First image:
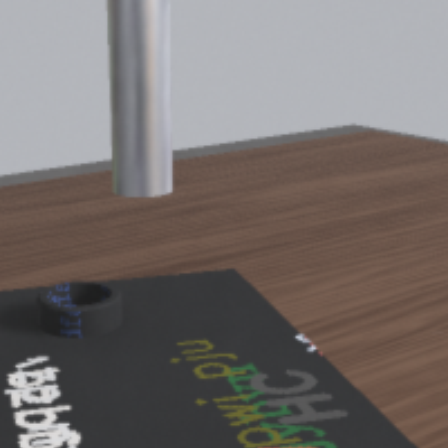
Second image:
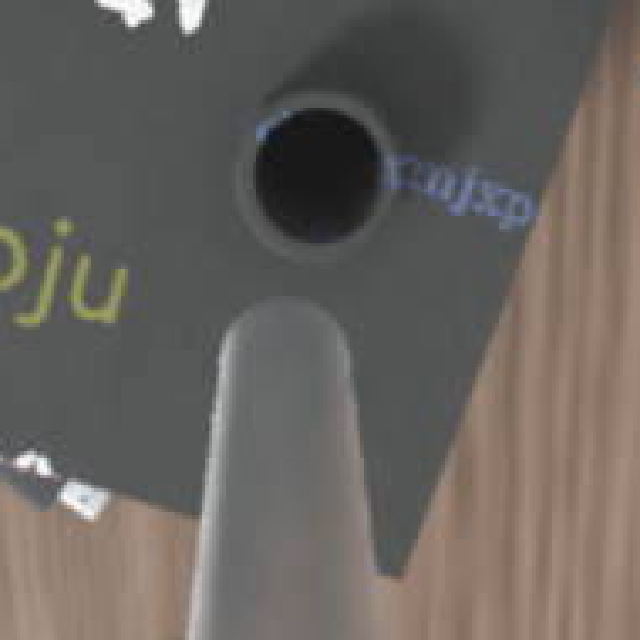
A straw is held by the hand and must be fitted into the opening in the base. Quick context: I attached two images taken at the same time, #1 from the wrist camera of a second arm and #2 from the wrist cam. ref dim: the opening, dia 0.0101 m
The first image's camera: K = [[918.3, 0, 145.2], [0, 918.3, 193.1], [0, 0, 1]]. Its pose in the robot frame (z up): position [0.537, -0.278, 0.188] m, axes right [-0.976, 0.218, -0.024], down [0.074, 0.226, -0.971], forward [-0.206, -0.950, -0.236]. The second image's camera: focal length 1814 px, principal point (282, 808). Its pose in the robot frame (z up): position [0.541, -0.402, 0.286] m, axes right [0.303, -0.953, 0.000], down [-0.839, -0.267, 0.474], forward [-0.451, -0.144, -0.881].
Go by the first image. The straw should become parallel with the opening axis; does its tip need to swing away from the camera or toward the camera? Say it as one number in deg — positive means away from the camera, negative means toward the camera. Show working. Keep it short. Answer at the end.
If it were straight, the straw would be seen about 77° from end-on
It's seen about 77° from end-on
Its tail end leans 77 - 77 = 0°
Final answer: 0

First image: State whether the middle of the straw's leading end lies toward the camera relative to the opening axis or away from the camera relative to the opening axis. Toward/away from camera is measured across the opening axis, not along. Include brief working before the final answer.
Tip at (142, 190), opening at (79, 293)
Gap along the axis ≈ 15.5 mm
Pushed straight in, it lands at (145, 286)
Its miss has a component of 5.3 px away from the camera
Scale that way ≈ 2.16 px/mm
Offset = 5.3 / 2.16 = 2.5 mm
Final answer: Away

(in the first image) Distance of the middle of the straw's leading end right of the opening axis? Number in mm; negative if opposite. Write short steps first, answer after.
Tip at (142, 190), opening at (79, 293)
Gap along the axis ≈ 15.5 mm
Pushed straight in, it lands at (145, 286)
Its miss has a component of 66.3 px right
Scale that way ≈ 6.41 px/mm
Offset = 66.3 / 6.41 = 10.3 mm
Final answer: 10.3
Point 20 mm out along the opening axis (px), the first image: (73, 167)
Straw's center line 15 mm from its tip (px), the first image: (140, 92)
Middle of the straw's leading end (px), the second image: (285, 362)
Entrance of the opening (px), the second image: (318, 177)
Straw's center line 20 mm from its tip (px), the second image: (285, 444)
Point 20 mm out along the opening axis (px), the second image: (323, 226)
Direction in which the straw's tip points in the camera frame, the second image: [0.00, -0.47, 0.88]
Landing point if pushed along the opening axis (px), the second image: (284, 311)
